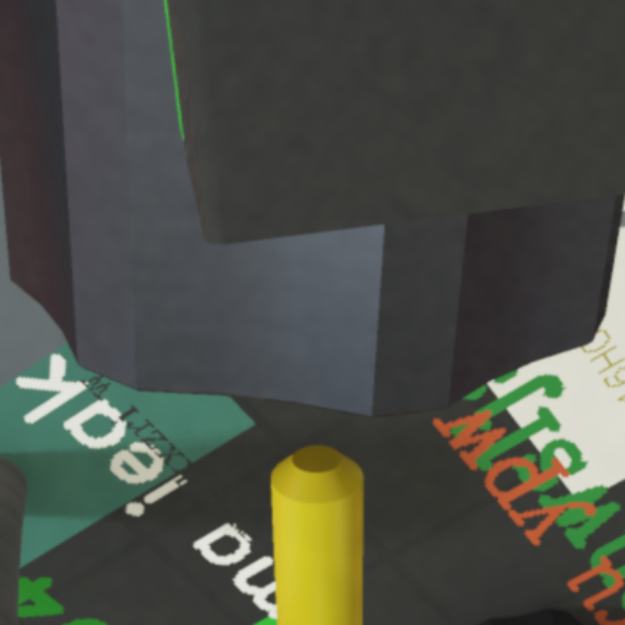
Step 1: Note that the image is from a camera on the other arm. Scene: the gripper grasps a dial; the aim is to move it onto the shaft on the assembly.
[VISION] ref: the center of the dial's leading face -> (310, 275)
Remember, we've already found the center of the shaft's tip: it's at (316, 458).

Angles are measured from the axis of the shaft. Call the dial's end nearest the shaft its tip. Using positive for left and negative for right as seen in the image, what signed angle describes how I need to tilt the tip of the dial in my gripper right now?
-3°

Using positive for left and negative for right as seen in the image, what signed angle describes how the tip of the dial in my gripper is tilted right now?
3°

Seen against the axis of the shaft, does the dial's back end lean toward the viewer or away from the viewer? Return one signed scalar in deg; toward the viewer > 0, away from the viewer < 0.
-1
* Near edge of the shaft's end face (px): (317, 472)
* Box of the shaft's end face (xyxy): [291, 445, 341, 472]
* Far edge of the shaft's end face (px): (316, 445)
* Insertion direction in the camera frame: [0.01, 0.87, 0.49]
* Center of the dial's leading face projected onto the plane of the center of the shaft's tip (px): (314, 459)
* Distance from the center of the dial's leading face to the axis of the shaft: 0 mm
